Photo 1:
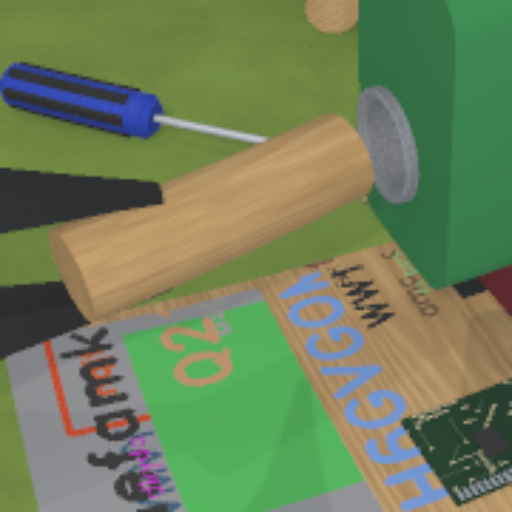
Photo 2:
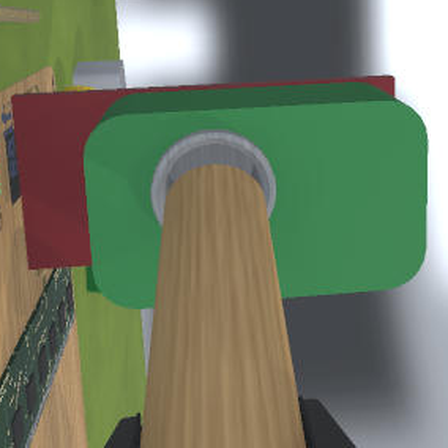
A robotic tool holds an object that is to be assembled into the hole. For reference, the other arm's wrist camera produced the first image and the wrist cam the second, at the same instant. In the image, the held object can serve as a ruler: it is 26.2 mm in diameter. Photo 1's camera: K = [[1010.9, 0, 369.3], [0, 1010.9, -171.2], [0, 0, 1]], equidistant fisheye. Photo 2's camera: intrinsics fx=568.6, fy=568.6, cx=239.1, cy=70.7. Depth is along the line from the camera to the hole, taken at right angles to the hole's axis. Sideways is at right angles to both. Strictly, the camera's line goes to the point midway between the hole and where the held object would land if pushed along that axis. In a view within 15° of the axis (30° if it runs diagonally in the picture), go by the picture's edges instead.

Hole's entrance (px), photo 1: x=380, y=146
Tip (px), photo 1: x=344, y=155
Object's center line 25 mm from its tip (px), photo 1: x=272, y=189
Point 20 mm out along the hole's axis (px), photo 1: x=315, y=163
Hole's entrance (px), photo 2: x=213, y=193
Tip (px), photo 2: x=215, y=207
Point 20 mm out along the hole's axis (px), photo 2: x=216, y=223
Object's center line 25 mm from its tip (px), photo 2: x=217, y=277
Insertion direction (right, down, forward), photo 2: [-0.08, -0.16, 0.98]
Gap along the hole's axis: 10.9 mm
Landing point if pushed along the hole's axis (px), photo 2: x=213, y=191
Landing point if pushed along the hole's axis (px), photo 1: x=379, y=146
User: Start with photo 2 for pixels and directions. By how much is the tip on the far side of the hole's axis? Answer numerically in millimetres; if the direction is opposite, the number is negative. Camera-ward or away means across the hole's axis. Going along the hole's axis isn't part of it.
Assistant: -0.4
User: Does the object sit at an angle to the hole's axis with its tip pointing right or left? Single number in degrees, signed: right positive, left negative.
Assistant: 2
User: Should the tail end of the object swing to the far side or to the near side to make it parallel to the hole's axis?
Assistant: Near side
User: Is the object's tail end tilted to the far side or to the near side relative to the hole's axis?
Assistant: Far side
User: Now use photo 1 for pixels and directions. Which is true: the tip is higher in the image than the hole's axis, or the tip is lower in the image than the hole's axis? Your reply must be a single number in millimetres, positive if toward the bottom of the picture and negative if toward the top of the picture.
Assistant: -0.3
